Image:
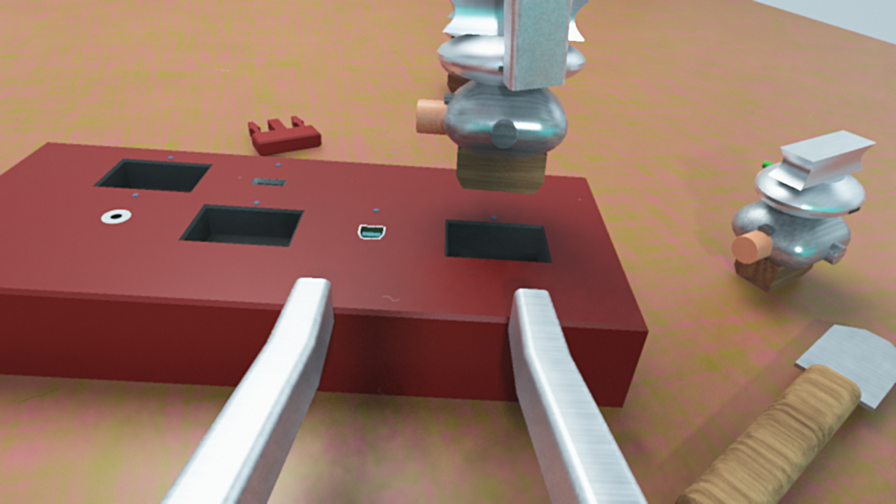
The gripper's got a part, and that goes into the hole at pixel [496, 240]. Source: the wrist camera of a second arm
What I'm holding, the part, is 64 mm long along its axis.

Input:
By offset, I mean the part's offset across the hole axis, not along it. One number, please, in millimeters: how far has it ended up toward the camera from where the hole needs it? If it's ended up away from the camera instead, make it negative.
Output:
-16.2 mm
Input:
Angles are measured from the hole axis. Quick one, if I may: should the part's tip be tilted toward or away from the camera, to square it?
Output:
Away
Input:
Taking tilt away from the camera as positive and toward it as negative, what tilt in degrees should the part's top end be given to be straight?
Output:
-6°
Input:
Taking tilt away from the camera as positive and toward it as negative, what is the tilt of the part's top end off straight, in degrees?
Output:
+6°
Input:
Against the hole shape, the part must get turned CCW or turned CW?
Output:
CCW
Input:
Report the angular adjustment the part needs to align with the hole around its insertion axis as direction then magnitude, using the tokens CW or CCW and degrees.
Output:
CCW 6
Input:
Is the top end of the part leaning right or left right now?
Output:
Left
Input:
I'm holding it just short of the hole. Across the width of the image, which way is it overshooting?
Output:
To the left.
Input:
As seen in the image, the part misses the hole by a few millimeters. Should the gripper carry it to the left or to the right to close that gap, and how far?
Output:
To the right, 1.8 mm
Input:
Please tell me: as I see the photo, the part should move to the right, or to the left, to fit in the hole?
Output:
To the right
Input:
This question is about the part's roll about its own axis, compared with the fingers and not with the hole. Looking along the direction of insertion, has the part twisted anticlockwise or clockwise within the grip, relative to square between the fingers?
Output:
clockwise
